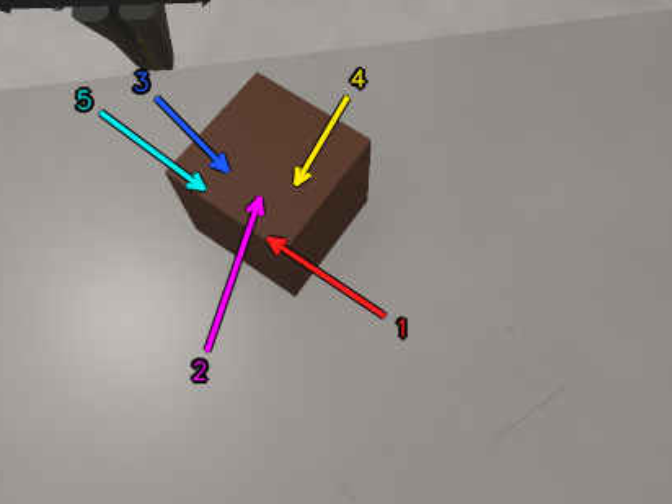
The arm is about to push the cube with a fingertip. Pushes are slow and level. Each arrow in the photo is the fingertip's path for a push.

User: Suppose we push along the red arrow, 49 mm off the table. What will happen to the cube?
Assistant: It slides, and turns clockwise by about 20° (seen from above).
